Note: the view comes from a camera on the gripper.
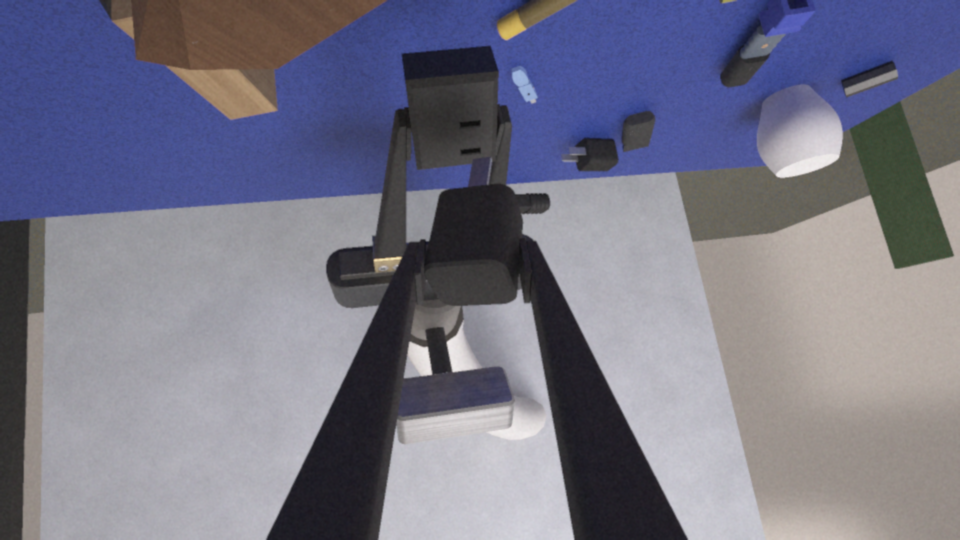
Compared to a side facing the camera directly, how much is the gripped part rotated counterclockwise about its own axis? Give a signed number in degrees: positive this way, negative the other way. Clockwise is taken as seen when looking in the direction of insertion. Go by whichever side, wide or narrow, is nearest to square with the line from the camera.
21
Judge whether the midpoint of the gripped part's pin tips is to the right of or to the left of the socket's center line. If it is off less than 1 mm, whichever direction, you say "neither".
Right
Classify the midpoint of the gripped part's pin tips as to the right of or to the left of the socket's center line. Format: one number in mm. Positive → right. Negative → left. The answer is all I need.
3.0
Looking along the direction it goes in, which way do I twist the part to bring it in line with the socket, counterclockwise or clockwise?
Twist it 16° clockwise.
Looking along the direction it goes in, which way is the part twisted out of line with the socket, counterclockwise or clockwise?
It's twisted 16° counterclockwise out of line.
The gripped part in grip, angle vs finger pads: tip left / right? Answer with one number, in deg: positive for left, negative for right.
-8
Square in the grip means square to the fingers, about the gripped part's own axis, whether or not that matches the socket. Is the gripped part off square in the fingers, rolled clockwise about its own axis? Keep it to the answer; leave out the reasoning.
No
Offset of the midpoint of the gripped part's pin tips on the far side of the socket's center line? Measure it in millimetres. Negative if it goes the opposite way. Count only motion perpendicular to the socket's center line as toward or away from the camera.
-2.3
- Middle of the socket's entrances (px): [470, 138]
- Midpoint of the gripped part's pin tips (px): [487, 172]
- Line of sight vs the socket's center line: 41°
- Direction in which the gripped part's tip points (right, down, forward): [0.11, -0.82, 0.57]
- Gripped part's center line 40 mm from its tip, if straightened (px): [510, 266]
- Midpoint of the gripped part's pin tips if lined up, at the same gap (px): [479, 179]
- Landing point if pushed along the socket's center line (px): [477, 131]
